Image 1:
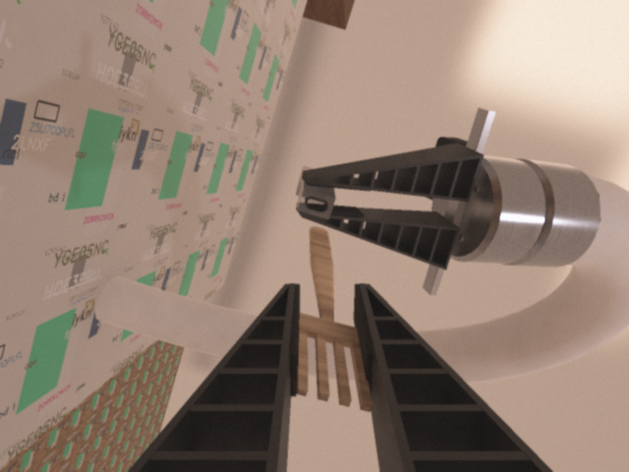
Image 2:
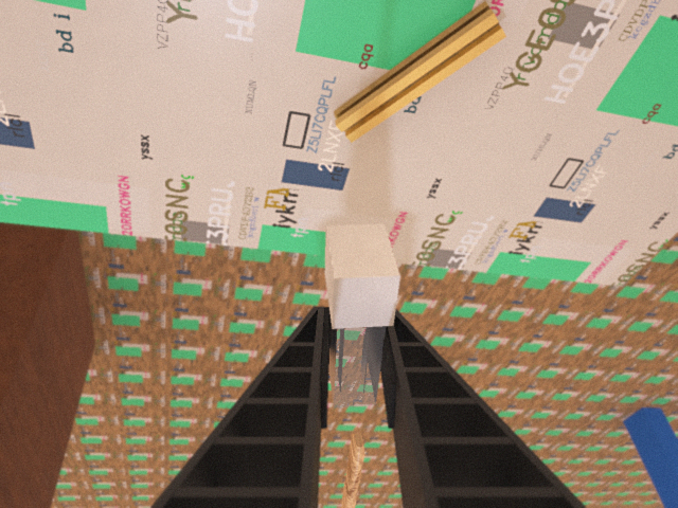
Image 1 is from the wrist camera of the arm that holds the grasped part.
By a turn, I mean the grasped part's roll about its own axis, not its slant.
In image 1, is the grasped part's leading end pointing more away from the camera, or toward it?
Away
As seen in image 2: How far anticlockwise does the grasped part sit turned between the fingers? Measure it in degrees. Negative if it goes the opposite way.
+17
